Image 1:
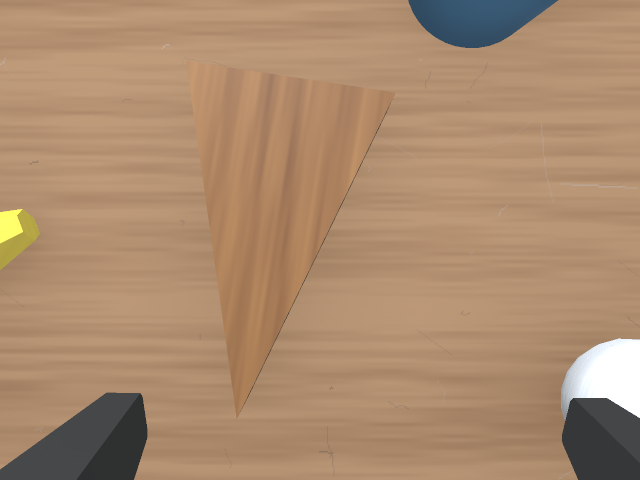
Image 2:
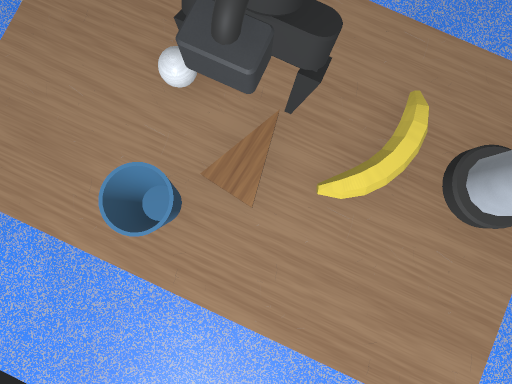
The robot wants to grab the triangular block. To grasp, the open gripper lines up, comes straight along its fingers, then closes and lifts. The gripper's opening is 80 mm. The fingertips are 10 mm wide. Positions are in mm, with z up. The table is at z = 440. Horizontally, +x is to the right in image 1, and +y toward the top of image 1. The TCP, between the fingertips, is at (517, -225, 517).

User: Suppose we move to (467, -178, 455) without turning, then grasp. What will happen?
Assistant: A finger hits the triangular block on the way in.

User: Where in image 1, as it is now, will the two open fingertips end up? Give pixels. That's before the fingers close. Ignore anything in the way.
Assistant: (54, 205) and (309, 208)
